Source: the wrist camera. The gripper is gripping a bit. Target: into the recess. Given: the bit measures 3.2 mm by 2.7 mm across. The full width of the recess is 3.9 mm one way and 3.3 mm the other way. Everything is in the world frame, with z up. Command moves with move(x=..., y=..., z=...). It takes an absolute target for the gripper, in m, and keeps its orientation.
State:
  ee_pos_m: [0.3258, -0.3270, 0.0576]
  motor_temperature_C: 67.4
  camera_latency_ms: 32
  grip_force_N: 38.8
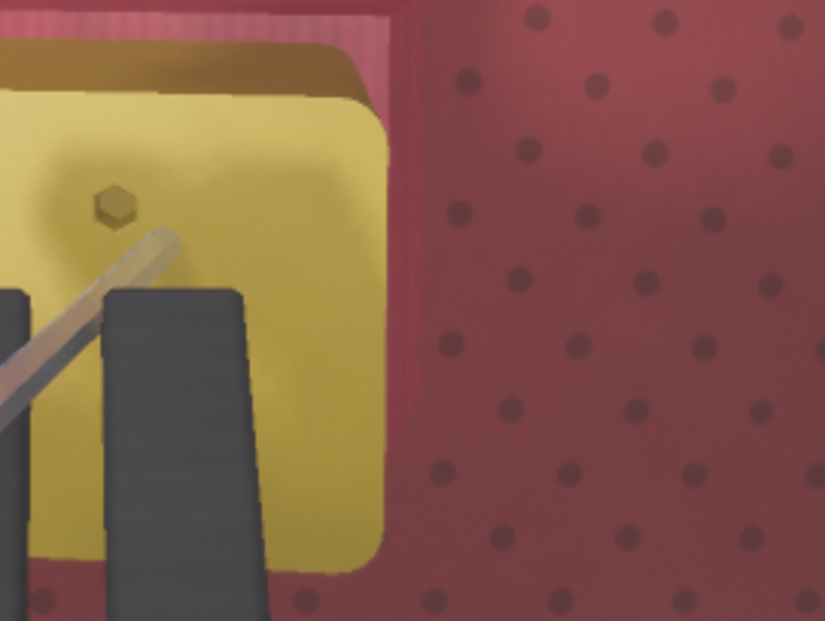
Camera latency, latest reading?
32 ms
